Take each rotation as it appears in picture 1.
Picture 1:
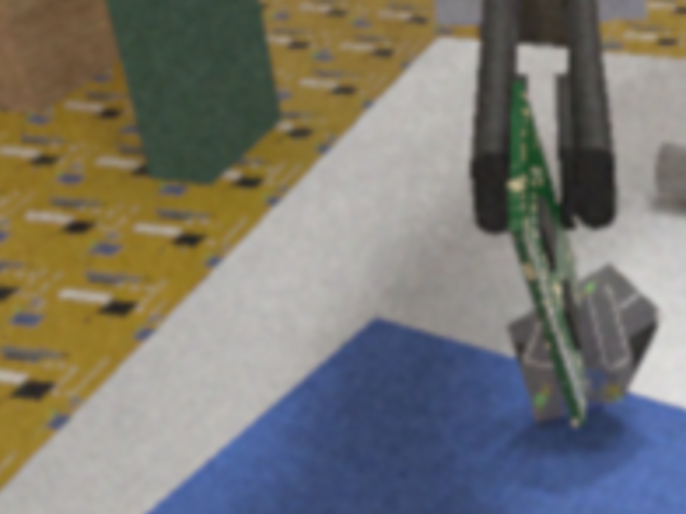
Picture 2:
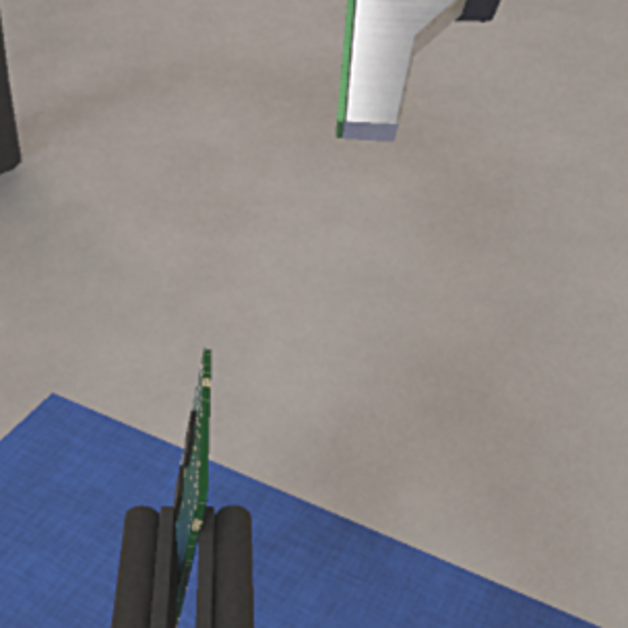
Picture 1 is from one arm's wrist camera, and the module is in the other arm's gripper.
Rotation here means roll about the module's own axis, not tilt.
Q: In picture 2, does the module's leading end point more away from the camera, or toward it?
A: Away
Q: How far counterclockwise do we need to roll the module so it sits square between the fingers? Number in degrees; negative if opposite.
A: -11
